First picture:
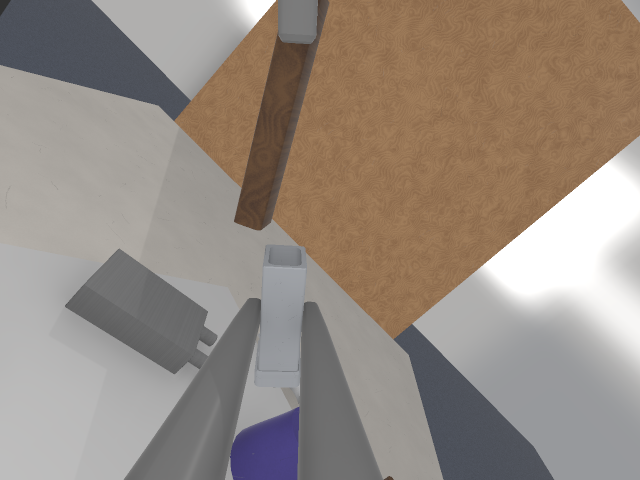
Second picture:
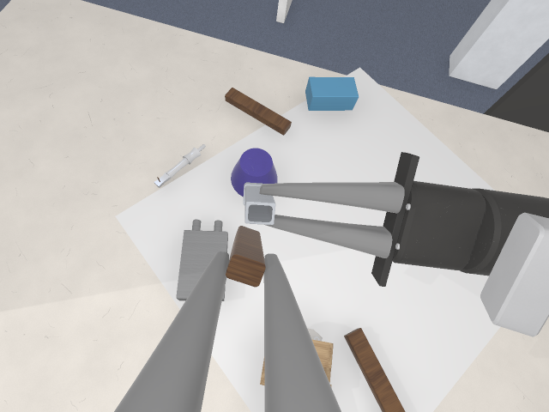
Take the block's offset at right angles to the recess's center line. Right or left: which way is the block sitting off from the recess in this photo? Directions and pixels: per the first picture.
left
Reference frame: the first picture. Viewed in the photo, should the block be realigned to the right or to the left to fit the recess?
Right
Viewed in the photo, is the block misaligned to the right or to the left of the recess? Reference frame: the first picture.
Left
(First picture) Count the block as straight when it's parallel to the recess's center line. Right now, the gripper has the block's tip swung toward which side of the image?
Left
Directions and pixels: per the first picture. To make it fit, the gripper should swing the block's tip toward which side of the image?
Right
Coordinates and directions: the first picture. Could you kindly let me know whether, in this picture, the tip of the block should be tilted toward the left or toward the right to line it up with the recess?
The tip should be tilted toward the right.
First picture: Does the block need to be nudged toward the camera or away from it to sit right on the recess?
Toward it
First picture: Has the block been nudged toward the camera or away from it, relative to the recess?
Away from it
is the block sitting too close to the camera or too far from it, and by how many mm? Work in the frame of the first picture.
too far from the camera, 9.1 mm
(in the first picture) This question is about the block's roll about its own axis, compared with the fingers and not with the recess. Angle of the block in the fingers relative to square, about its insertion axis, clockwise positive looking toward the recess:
+17°
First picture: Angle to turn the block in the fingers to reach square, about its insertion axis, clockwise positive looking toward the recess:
-17°
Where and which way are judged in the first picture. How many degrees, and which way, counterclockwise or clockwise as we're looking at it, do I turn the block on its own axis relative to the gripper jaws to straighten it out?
17 degrees counterclockwise
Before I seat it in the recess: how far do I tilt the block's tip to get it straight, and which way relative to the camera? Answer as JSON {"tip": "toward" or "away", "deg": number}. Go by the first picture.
{"tip": "away", "deg": 2}
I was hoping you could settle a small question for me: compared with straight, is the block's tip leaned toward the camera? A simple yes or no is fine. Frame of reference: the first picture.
Yes
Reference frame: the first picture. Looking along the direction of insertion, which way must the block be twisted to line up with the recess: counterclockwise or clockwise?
counterclockwise
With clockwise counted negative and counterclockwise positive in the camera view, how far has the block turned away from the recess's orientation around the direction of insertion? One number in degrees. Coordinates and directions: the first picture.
-16°
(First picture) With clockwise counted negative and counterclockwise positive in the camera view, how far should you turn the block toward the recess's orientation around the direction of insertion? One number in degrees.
+16°
